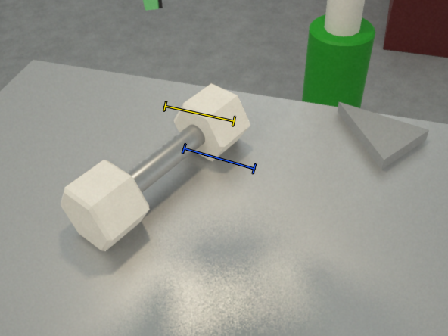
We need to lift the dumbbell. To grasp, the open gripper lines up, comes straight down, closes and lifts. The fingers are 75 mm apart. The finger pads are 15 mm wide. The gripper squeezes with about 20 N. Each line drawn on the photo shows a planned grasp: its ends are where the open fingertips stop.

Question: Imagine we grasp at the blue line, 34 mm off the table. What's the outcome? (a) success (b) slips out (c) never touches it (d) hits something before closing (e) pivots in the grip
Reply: d
